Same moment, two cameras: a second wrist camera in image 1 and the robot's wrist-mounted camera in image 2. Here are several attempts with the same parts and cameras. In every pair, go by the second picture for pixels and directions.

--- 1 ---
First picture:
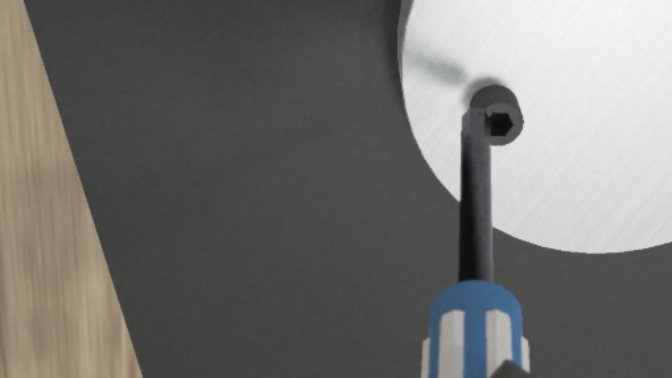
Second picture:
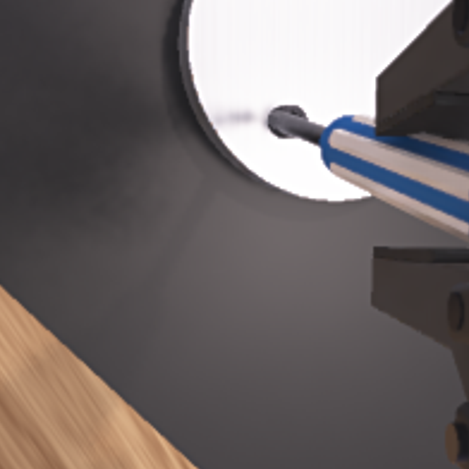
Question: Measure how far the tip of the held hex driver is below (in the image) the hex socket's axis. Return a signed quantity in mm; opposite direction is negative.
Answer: -1
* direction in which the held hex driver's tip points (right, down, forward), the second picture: [-0.43, -0.24, 0.87]

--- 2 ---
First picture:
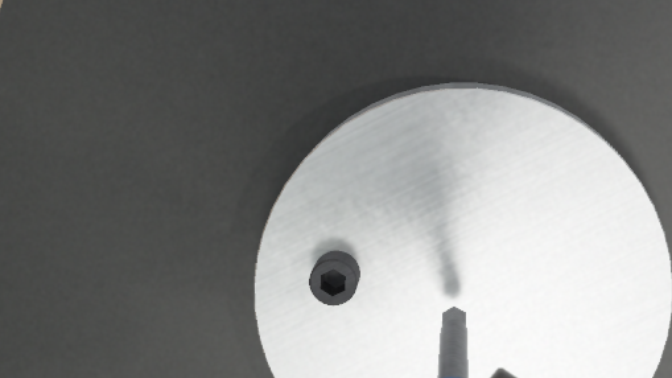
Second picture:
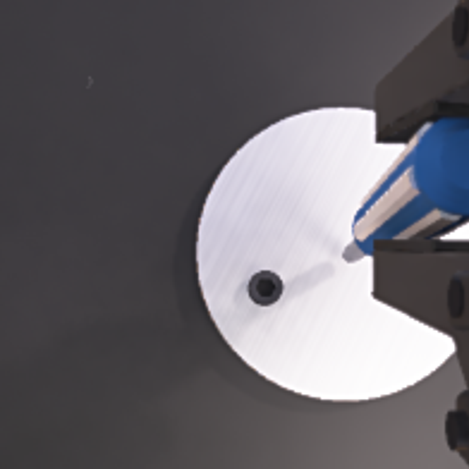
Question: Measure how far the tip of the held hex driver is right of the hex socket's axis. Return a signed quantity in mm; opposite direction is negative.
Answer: 25
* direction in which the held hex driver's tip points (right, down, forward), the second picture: [-0.19, 0.13, 0.97]

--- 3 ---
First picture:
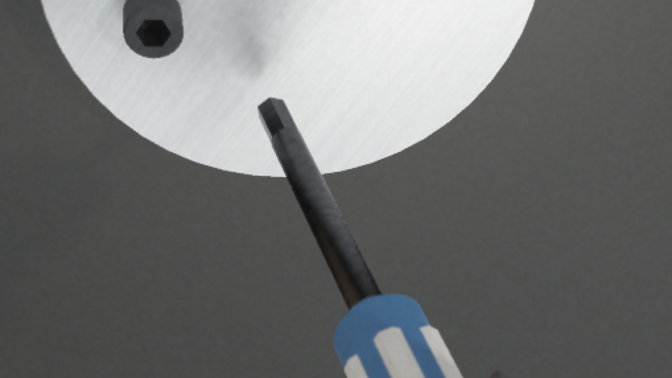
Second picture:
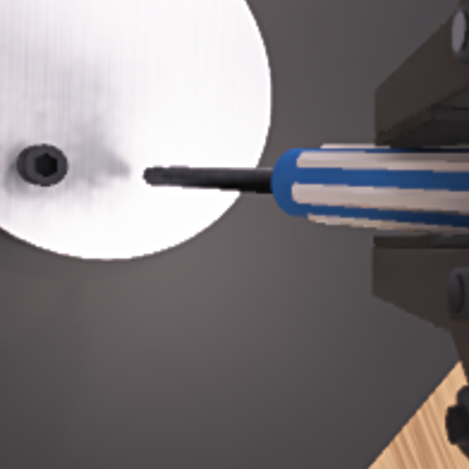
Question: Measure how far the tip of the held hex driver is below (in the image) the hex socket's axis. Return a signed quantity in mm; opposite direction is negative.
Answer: 2
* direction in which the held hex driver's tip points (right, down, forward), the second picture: [-0.76, -0.08, 0.65]

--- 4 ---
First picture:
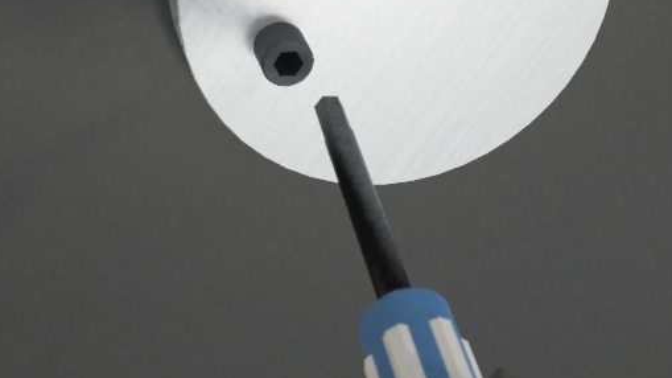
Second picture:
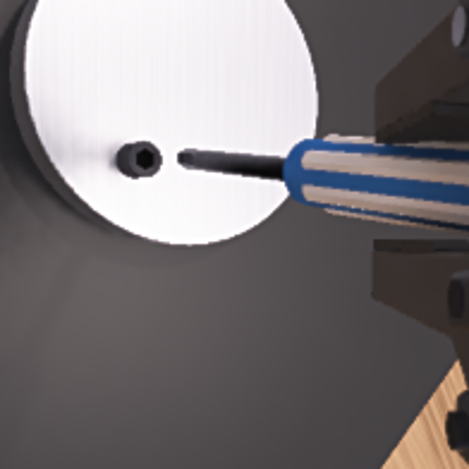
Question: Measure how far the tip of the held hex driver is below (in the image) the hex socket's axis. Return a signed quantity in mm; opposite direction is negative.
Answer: 1
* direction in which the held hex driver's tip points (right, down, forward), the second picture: [-0.68, -0.12, 0.73]

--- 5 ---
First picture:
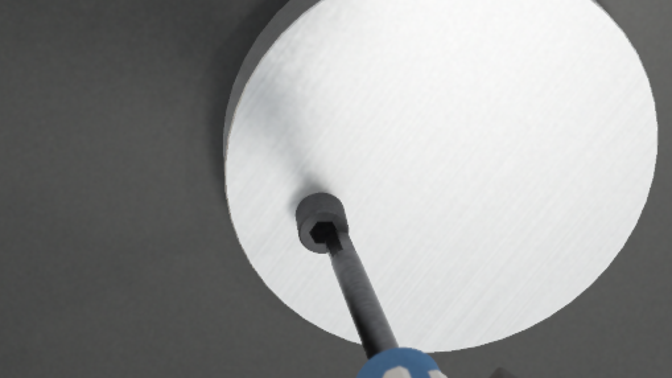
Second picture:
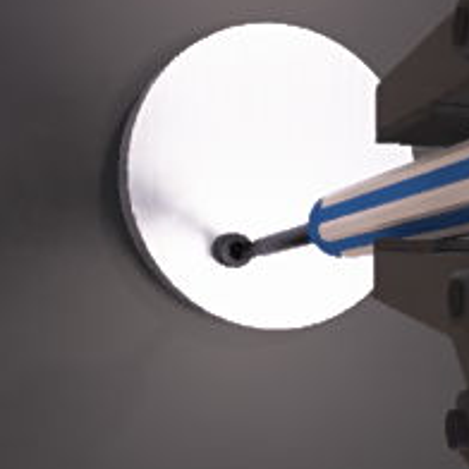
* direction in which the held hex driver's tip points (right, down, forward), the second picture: [-0.51, 0.11, 0.85]
